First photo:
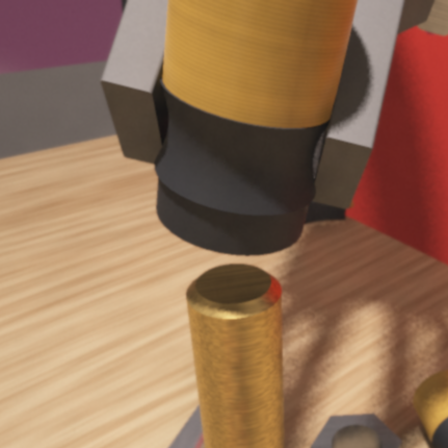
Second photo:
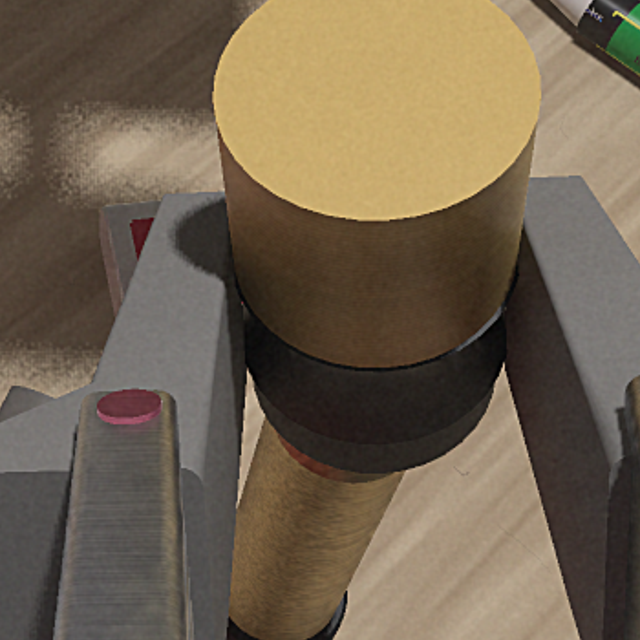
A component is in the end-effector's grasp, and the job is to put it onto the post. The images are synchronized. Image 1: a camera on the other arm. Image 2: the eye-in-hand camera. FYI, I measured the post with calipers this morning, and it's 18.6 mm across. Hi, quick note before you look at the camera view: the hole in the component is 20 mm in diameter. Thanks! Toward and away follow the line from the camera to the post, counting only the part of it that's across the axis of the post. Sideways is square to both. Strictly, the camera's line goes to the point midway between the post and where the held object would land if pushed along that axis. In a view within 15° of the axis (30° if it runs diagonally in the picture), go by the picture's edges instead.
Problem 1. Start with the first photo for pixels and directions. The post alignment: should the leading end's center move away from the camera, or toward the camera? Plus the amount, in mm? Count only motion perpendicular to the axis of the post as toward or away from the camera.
Toward, 2.0 mm

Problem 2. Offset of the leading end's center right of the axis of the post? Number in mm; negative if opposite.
0.5

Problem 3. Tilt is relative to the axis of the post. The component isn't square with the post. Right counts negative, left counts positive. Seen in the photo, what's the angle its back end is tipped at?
-11°

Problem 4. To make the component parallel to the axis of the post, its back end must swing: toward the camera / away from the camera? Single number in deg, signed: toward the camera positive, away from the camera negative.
-3
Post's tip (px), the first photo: [233, 282]
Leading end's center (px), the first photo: [231, 216]
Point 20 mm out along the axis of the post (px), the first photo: [227, 188]
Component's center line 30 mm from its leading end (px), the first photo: [256, 54]
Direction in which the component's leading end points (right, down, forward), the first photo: [-0.26, 0.81, 0.53]
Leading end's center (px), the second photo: [372, 365]
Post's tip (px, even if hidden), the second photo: [350, 404]
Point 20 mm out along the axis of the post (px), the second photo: [384, 318]
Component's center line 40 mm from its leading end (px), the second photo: [374, 141]
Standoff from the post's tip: 13.3 mm
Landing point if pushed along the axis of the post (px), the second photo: [350, 420]
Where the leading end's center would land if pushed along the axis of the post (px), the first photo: [235, 277]

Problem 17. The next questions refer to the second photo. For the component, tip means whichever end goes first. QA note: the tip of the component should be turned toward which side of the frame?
Left

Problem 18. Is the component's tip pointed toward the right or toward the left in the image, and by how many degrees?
Toward the right, 10°

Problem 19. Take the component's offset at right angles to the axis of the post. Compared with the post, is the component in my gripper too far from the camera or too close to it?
It's too close to the camera.
